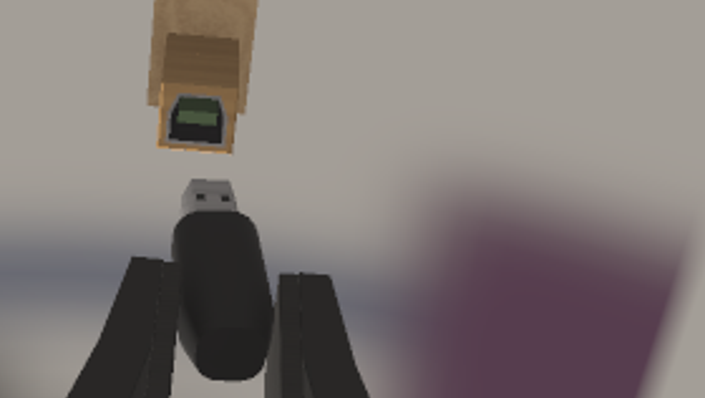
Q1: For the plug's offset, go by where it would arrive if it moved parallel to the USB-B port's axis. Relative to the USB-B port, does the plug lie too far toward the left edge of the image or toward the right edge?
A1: It lies too far toward the right edge.
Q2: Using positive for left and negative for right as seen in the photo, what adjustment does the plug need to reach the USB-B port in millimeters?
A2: +2.2 mm
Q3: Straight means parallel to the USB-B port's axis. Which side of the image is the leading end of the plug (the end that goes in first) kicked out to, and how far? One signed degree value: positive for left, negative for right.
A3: 5°
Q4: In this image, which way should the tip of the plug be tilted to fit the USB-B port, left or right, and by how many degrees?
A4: Right, 5 degrees
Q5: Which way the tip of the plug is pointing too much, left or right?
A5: It points too much to the left.
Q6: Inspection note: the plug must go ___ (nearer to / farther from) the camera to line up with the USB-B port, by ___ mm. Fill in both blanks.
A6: Nearer to, 2.6 mm
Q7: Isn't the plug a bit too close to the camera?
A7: No
